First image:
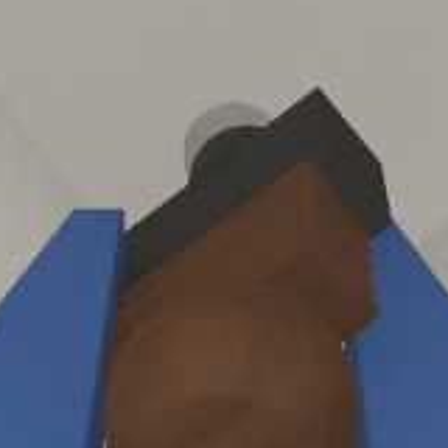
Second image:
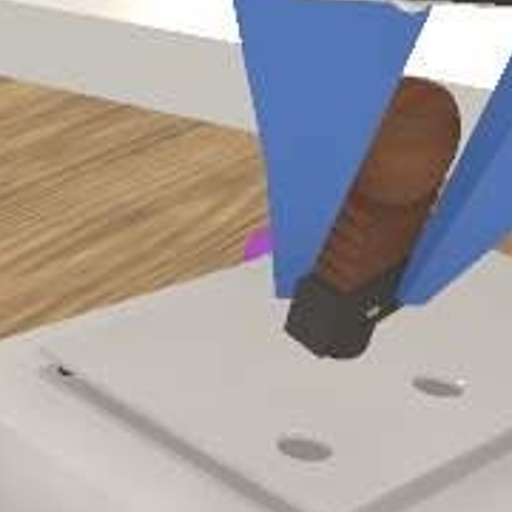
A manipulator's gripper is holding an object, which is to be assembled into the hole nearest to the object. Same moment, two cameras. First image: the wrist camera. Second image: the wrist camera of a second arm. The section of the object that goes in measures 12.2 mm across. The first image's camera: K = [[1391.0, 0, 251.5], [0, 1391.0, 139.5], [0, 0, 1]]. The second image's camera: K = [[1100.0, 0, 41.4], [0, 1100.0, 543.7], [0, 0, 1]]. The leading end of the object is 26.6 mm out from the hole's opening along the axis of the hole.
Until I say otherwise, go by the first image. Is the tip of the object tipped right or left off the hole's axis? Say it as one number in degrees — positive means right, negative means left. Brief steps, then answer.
Tip at (248, 178)
50 mm back along its center line: (229, 437)
If it were straight, that would be at (242, 222)
The difference has a component of 12.8 px left
At about 14.51 px/mm, that's 12.8 / 14.51 = 0.9 mm
Its back end leans asin(0.9 / 50) = 1° that way, so its tip points right
Final answer: 1
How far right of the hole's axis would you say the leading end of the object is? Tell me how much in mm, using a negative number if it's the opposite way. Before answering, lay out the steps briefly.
Tip at (248, 178), hole at (234, 154)
Gap along the axis ≈ 26.6 mm
Pushed straight in, it lands at (250, 166)
Its miss has a component of 15.8 px right
Scale that way ≈ 8.13 px/mm
Offset = 15.8 / 8.13 = 1.9 mm
Final answer: 1.9
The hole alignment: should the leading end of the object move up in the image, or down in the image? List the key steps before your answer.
Tip at (248, 178), hole at (234, 154)
Gap along the axis ≈ 26.6 mm
Pushed straight in, it lands at (250, 166)
Its miss has a component of 11.5 px down in the image
Scale that way ≈ 8.13 px/mm
Offset = 11.5 / 8.13 = 1.4 mm
Final answer: Up
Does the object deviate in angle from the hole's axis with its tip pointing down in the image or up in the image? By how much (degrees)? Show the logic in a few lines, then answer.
Tip at (248, 178)
50 mm back along its center line: (229, 437)
If it were straight, that would be at (242, 222)
The difference has a component of 221.0 px down in the image
At about 14.44 px/mm, that's 221.0 / 14.44 = 15.3 mm
Its back end leans asin(15.3 / 50) = 18° that way, so its tip points up in the image
Final answer: Up, 18°
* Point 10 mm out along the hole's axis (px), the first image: (233, 158)
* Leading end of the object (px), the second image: (338, 340)
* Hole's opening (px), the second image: (304, 446)
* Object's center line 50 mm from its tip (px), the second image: (408, 125)
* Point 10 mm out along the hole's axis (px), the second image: (313, 406)
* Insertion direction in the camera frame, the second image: [-0.04, 0.80, 0.59]
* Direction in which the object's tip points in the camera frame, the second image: [-0.02, 0.58, 0.81]
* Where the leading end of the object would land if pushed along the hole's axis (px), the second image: (314, 449)
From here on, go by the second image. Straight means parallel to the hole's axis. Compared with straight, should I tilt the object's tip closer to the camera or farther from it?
Closer to the camera.
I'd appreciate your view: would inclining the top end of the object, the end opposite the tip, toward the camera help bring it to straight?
No
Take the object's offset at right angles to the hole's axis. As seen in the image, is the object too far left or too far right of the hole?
Too far right
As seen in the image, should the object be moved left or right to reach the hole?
Left
